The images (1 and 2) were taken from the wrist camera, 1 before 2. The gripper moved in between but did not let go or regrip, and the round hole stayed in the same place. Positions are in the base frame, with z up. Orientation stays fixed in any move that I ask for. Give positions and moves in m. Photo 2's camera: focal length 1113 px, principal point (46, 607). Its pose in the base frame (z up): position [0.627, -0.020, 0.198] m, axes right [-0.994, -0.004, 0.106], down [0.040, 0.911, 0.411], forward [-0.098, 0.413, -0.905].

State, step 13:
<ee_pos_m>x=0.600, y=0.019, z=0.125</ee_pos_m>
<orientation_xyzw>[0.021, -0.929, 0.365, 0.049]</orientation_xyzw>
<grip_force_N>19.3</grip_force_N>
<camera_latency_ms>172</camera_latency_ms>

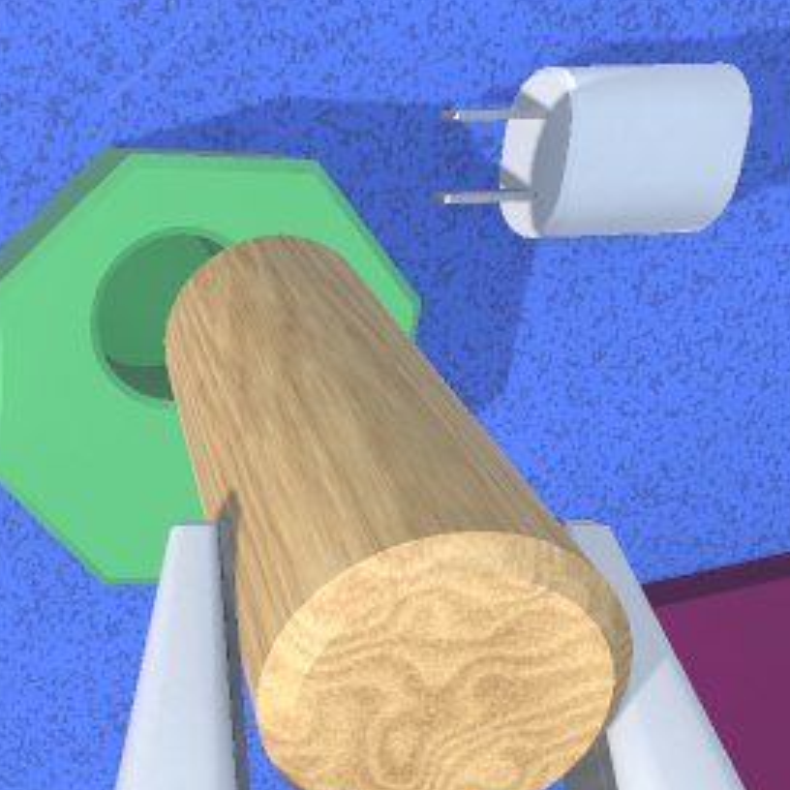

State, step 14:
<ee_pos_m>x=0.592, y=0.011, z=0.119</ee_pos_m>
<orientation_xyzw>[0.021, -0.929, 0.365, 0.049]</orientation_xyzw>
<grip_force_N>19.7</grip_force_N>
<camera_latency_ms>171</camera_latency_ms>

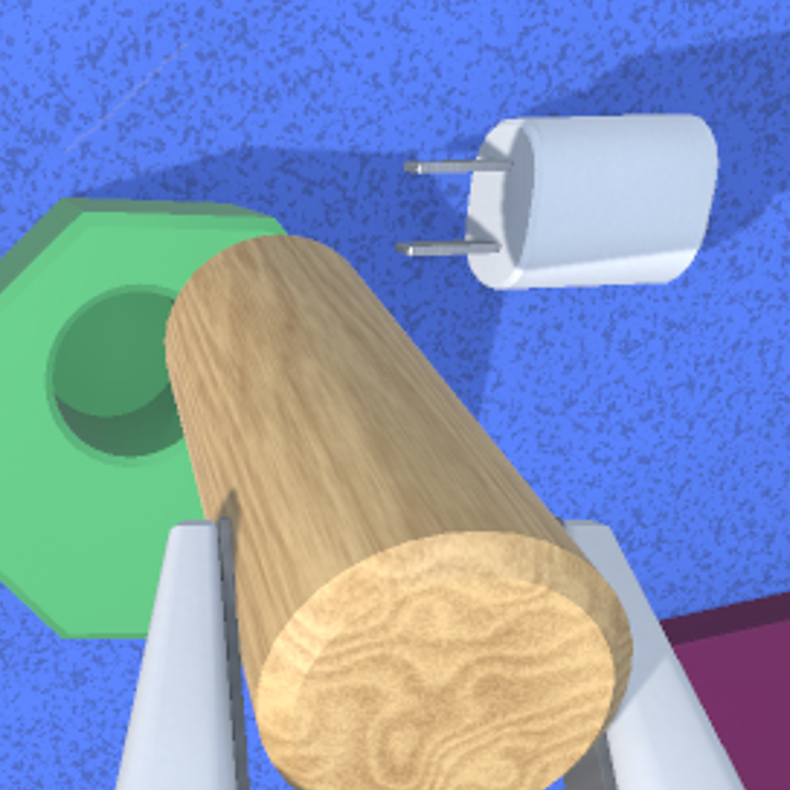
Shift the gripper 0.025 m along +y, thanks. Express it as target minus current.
x=0.000, y=0.025, z=0.000
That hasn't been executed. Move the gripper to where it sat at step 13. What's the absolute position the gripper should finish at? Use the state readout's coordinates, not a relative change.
x=0.600, y=0.019, z=0.125
